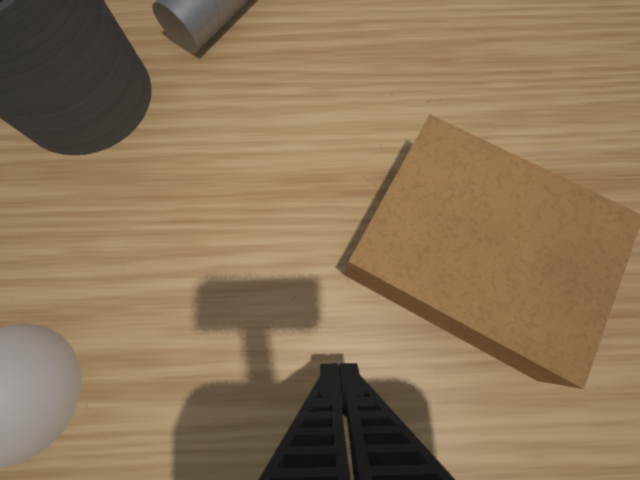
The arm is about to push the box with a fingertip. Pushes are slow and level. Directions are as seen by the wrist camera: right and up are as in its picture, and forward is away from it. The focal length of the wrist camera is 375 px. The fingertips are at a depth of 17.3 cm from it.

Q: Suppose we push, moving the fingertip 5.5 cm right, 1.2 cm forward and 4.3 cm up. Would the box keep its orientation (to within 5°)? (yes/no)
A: yes
